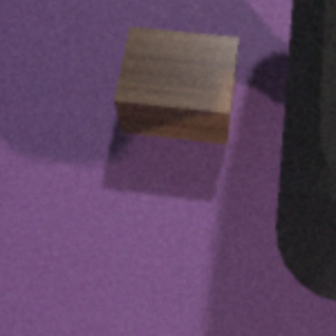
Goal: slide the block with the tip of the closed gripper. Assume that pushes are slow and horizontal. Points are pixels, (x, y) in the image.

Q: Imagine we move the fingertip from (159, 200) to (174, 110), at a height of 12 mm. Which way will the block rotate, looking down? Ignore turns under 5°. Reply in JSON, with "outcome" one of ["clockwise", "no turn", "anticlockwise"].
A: {"outcome": "no turn"}
